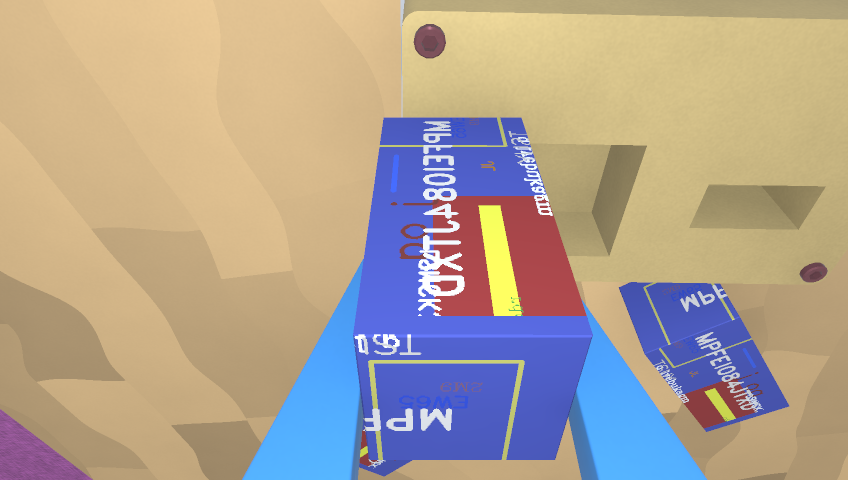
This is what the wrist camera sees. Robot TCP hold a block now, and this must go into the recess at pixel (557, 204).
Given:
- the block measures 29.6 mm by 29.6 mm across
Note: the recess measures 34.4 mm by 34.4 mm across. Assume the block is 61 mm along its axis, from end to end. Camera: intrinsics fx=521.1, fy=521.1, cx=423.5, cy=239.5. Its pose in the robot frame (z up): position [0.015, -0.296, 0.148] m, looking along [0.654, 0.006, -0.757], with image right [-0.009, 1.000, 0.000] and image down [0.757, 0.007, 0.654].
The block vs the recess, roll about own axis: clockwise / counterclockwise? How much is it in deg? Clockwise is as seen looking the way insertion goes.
counterclockwise, 1°
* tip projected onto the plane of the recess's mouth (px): (449, 170)
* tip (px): (450, 176)
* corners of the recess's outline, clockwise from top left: (496, 142), (647, 145), (609, 256), (482, 254)
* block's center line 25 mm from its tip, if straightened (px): (455, 247)
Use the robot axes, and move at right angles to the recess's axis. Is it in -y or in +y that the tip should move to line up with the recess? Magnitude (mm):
+y, 27 mm
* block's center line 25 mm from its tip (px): (455, 243)
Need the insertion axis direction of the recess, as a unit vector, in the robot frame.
[0.00, 0.00, -1.00]
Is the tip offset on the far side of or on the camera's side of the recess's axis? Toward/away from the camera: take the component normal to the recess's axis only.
camera's side
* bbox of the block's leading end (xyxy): [383, 117, 521, 227]
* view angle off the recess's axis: 39°
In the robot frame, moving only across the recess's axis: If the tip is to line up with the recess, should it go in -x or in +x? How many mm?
+x, 10 mm
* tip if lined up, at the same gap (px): (559, 210)
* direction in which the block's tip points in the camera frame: [0.00, -0.62, 0.78]
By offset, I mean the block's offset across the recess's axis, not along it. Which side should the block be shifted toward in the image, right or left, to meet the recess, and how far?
Right, 24 mm
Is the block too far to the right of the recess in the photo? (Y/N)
N
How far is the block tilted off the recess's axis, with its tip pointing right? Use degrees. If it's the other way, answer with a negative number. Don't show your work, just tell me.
-1
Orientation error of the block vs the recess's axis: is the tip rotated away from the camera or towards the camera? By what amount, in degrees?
away, 2°
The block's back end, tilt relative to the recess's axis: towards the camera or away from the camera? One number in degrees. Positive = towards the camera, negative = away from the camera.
2
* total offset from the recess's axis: 29 mm
